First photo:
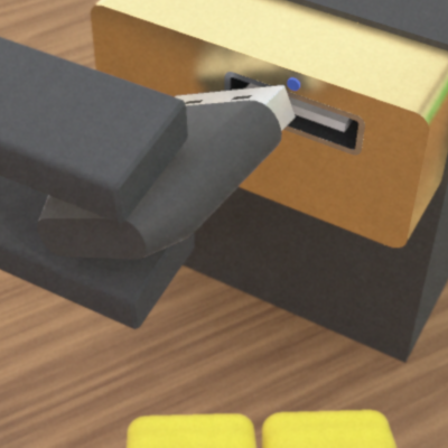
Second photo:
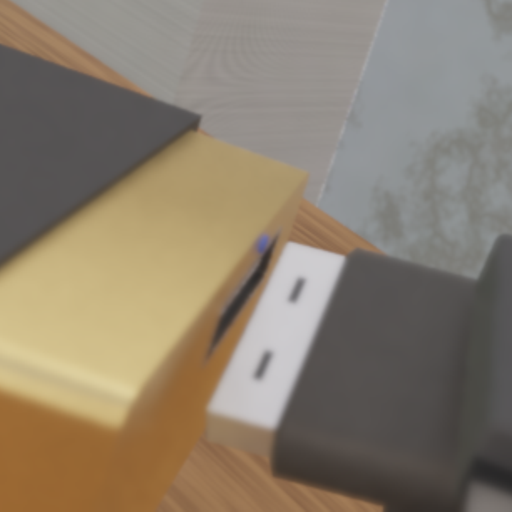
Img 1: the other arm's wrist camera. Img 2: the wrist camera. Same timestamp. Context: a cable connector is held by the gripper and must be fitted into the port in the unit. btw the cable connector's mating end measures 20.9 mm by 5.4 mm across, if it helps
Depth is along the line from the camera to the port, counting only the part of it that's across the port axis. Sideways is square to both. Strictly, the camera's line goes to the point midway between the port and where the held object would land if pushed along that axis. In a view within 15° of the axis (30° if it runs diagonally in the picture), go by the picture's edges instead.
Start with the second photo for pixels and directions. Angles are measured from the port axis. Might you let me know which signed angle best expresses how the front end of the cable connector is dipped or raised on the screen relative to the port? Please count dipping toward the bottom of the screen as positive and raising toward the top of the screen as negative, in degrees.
+4.0°

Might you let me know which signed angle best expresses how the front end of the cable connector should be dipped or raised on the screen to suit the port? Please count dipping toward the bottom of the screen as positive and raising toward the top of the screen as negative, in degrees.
-4.0°

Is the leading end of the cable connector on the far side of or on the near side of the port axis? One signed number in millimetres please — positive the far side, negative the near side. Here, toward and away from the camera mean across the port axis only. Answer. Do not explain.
-7

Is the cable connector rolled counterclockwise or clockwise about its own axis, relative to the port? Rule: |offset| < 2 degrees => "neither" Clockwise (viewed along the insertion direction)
counterclockwise

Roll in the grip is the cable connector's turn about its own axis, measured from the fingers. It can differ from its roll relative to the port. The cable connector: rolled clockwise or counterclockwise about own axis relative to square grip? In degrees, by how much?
27.6 degrees counterclockwise

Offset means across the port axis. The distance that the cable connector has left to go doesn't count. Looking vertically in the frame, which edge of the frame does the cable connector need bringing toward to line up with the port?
The top edge

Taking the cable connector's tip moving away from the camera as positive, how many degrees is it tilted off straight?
5.1°

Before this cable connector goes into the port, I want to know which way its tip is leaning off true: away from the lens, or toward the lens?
Away from the lens
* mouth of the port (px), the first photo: (292, 112)
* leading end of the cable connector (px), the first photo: (233, 105)
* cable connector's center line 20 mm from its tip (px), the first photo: (160, 173)
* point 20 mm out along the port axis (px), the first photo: (228, 194)
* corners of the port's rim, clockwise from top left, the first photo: (230, 75), (359, 121), (355, 150), (229, 105)
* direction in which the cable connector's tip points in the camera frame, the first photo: [0.53, -0.51, 0.67]
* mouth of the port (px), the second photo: (245, 290)
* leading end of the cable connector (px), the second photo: (249, 334)
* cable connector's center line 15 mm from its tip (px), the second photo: (393, 373)
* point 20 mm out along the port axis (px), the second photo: (419, 351)
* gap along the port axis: 3 mm
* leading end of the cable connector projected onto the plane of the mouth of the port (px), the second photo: (221, 324)
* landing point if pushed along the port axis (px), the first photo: (243, 94)
